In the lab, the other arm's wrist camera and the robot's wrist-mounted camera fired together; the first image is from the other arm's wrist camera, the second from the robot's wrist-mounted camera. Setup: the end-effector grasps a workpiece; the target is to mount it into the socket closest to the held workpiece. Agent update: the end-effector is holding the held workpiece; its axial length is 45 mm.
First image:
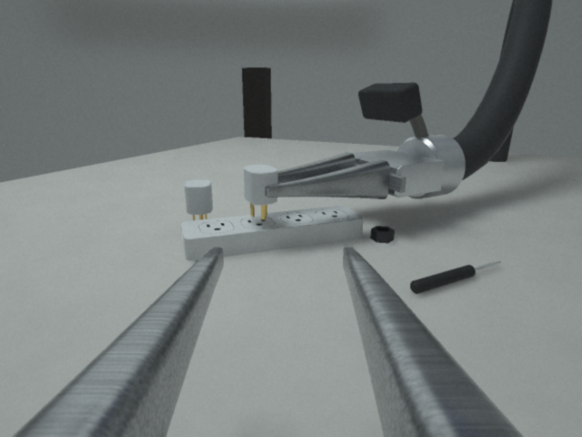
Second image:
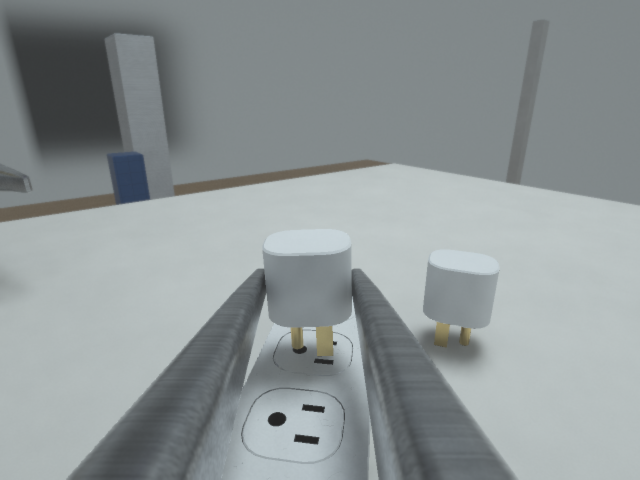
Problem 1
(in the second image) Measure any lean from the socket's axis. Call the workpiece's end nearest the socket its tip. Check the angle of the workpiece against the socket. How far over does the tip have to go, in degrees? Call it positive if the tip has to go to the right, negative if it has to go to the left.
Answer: -2°
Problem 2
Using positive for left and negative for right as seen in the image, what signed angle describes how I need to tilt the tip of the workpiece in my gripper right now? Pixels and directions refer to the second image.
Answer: 2°
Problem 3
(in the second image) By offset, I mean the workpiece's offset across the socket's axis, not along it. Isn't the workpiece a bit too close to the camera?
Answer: Yes
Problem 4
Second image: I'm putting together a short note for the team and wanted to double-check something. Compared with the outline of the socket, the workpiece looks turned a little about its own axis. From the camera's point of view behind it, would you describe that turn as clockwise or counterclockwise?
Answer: Counterclockwise
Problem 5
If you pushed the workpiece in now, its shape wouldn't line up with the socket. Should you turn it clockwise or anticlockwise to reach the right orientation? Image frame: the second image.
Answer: Turn it clockwise.
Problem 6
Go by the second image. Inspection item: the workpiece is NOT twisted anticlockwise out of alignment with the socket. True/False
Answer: False
